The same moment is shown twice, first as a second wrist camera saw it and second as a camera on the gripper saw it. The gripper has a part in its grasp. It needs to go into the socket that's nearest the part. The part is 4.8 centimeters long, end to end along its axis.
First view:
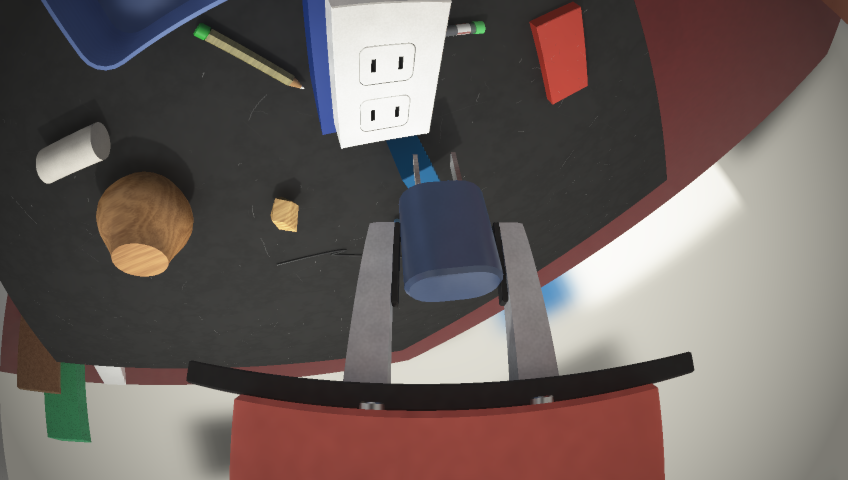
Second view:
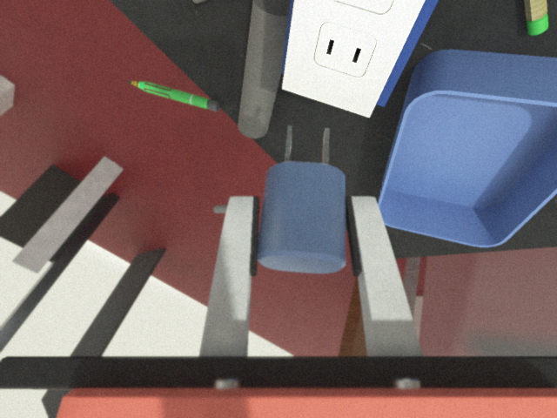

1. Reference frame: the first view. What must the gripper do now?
Swing the part's rear end 11° to the right and 11° away from the viewer, pivoting on its tip. Turn it 6° clockwise, as seen from its rear end. Move the part 1.6 mm to the right and 2.9 mm toward the viewer. Then slide it straight in.

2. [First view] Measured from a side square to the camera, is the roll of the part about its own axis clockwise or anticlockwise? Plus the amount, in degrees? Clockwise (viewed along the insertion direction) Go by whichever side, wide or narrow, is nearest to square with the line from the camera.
Clockwise, 8°
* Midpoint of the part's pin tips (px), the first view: (433, 159)
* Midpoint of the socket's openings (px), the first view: (387, 64)
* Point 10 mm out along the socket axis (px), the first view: (393, 75)
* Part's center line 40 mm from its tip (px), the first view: (450, 261)
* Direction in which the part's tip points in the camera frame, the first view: [-0.09, -0.81, 0.58]
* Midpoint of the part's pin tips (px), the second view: (307, 132)
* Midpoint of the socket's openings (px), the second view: (343, 51)
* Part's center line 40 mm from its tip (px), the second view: (301, 238)
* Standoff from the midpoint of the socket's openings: 59.5 mm
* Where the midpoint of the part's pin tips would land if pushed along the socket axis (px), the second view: (345, 44)
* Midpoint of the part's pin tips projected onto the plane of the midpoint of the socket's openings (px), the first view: (386, 70)

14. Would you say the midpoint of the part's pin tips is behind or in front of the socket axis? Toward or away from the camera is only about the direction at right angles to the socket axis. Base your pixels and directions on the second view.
In front

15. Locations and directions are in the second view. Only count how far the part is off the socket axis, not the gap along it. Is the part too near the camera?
Yes
